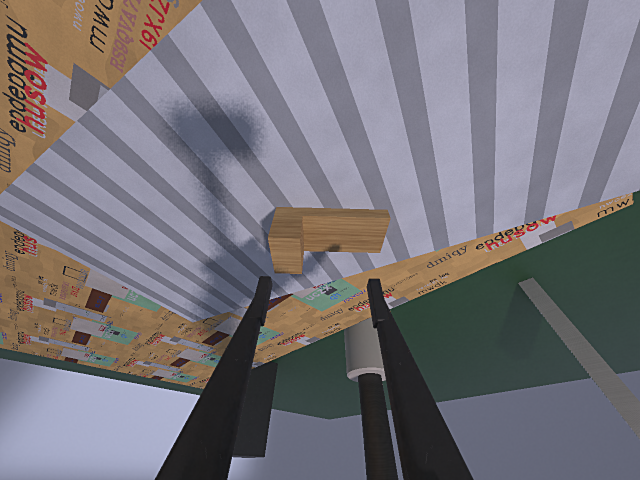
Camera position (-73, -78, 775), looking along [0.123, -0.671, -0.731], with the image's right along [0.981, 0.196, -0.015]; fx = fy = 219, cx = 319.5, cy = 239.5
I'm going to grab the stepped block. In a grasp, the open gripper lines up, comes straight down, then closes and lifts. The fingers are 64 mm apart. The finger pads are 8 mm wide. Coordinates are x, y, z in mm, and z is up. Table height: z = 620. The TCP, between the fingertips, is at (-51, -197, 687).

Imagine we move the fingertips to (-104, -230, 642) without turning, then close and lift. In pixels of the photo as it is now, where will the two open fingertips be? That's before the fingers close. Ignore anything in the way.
(218, 253) and (290, 255)

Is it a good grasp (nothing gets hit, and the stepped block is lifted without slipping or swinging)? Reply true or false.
false

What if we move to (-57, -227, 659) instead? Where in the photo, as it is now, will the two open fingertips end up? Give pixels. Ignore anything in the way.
(269, 273) and (344, 275)

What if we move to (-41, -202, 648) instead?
(292, 247) and (369, 249)
